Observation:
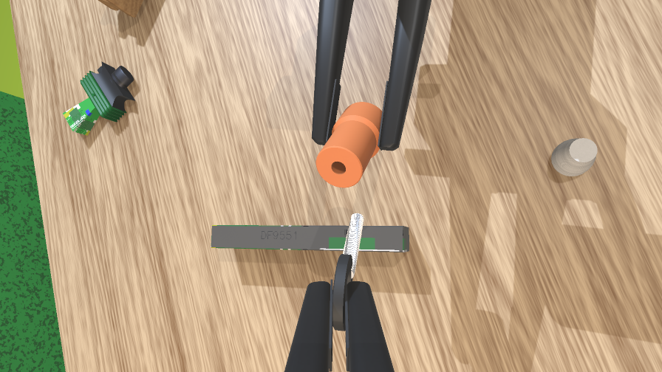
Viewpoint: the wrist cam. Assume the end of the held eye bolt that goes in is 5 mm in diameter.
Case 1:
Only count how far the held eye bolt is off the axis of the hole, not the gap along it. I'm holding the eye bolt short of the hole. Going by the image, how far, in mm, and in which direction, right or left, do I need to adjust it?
14.5 mm, left
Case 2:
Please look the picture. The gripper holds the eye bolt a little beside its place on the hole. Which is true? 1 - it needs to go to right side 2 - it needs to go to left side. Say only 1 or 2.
2
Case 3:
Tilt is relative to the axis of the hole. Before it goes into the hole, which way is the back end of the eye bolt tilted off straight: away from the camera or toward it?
The back end is tilted 6° toward the camera.
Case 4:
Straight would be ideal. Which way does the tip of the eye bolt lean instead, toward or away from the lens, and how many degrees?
Away from the lens, 6°
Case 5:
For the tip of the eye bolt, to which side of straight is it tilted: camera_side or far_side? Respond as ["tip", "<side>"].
["tip", "far_side"]
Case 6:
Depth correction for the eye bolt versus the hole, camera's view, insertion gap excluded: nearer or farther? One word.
nearer
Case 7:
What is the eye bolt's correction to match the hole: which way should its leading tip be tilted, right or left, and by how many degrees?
Right, 7 degrees
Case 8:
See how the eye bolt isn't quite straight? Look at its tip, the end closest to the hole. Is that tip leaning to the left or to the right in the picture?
Left
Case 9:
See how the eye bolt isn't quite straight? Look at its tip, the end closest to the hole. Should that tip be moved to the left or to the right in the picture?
Right
